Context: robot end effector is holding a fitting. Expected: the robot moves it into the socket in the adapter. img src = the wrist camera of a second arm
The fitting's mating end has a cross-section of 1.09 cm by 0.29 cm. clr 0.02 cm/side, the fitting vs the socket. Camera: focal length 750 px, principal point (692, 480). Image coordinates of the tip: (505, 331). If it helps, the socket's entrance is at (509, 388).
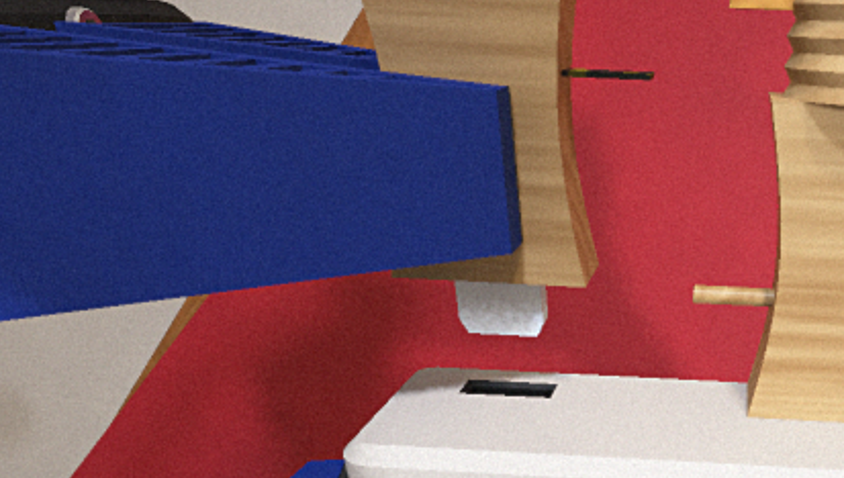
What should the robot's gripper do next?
It's lined up and straight, so push it straight in.
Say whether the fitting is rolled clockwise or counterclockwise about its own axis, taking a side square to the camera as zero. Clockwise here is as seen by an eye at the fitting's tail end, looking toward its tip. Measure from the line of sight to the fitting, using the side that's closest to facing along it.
Clockwise
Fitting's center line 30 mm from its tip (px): (479, 73)
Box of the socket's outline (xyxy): [464, 381, 552, 395]
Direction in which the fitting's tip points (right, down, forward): [-0.04, 0.85, 0.52]
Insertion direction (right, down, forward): [-0.03, 0.85, 0.52]
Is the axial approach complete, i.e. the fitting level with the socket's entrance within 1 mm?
No
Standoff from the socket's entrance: 8.2 mm
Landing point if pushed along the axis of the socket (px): (511, 388)
